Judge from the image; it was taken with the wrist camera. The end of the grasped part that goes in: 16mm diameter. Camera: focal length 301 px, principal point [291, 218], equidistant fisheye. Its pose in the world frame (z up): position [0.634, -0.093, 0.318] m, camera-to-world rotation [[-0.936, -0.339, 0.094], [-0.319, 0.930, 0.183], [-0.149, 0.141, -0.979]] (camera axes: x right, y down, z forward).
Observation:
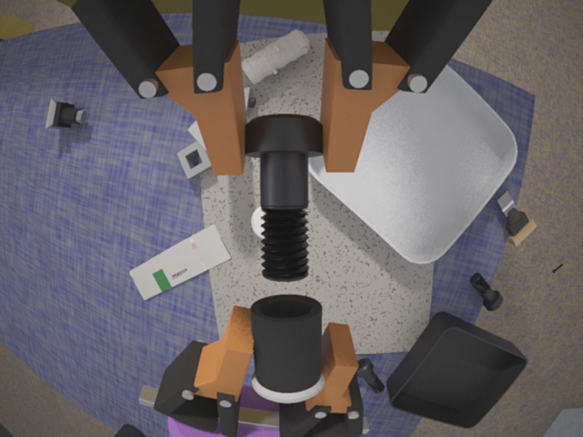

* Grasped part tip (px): [285, 275]
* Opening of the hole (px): [286, 305]
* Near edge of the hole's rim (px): [286, 316]
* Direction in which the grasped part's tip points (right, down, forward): [0.01, 0.99, 0.11]
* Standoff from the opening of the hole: 11.1 mm
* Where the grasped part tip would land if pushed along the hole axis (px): [286, 306]
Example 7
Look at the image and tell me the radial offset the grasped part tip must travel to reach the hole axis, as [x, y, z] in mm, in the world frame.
[0.1, 0.0, -0.3]
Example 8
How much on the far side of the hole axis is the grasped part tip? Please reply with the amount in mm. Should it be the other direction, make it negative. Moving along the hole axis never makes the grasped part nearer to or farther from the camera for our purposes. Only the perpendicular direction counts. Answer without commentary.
-0.3
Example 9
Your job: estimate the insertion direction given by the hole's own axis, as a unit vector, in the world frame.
[-0.35, 0.94, 0.04]
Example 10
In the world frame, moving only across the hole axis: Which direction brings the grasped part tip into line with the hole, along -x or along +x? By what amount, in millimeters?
0.1 mm +x
